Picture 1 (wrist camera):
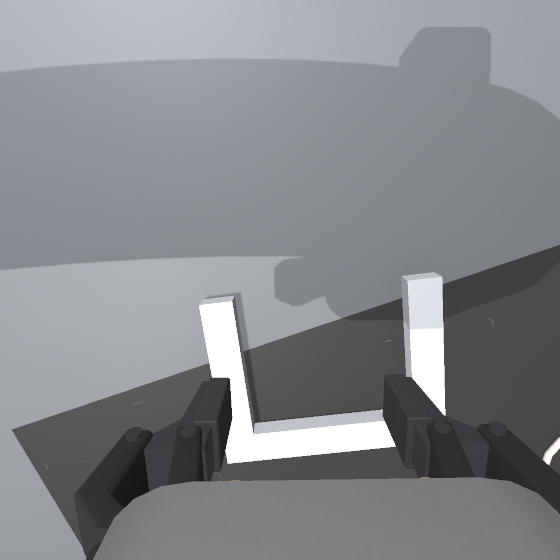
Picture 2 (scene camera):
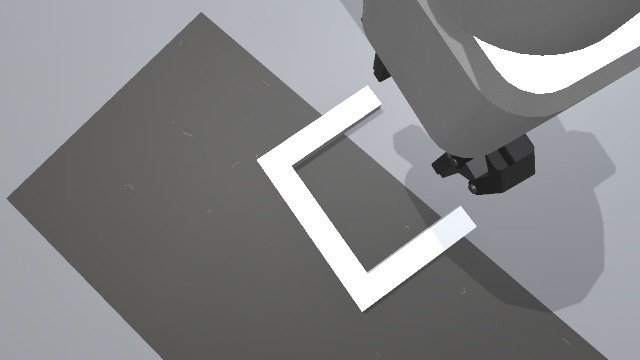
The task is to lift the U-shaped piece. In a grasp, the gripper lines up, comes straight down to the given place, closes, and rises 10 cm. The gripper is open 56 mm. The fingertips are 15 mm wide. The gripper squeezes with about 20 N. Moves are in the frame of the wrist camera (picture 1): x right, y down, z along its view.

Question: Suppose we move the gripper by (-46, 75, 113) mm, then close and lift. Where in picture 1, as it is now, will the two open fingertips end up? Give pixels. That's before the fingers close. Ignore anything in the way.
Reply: (183, 457) and (267, 455)

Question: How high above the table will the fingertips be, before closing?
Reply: 2 mm

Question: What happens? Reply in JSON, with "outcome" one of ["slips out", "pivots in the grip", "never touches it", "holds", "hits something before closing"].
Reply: {"outcome": "hits something before closing"}

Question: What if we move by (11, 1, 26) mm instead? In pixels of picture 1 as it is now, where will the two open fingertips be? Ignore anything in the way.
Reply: (264, 383) and (392, 381)

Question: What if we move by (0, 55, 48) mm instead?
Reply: (243, 477) and (356, 476)

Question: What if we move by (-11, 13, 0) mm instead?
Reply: (200, 432) and (352, 430)

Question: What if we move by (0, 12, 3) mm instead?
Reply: (232, 428) and (381, 425)

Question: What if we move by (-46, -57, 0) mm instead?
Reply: (107, 245) and (258, 242)

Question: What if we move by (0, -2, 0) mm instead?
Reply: (231, 392) and (383, 389)

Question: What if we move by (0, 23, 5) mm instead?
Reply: (233, 454) and (379, 451)

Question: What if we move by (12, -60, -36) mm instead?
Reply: (257, 222) and (461, 218)
